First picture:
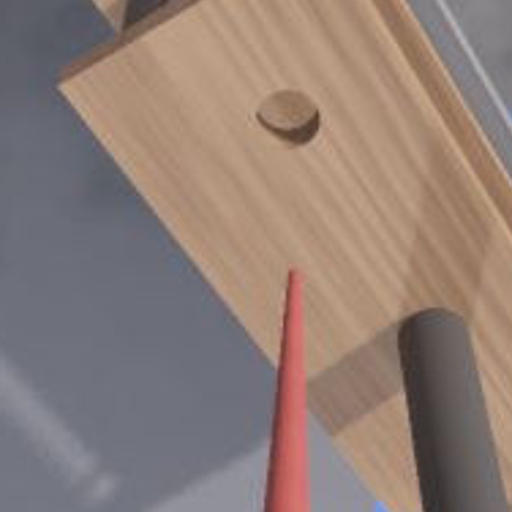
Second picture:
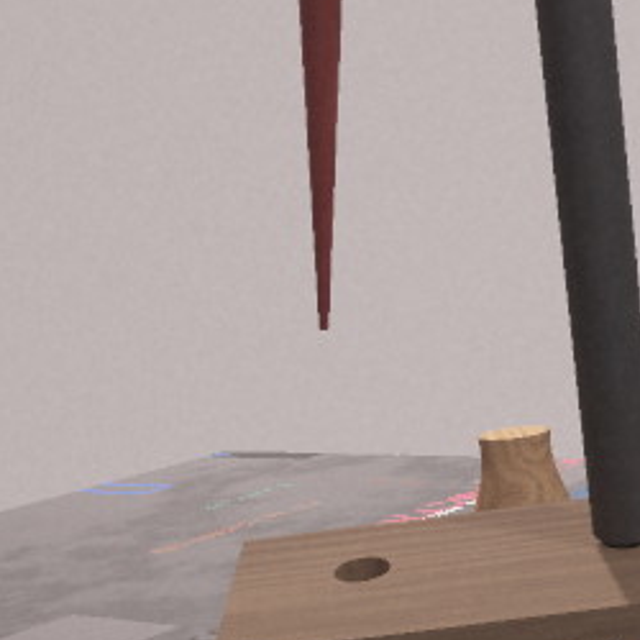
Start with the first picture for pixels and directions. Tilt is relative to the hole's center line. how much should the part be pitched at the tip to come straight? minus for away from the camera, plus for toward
-11.2°
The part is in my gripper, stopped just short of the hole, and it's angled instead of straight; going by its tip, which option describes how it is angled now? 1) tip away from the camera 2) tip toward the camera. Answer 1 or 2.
2
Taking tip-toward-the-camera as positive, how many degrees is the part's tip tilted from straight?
11.2 degrees
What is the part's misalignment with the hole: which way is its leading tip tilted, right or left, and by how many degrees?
Right, 3.4 degrees
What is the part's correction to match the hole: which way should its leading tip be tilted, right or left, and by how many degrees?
Left, 3.4 degrees
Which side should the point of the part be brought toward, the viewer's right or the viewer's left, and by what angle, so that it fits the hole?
The viewer's left, 3.4°
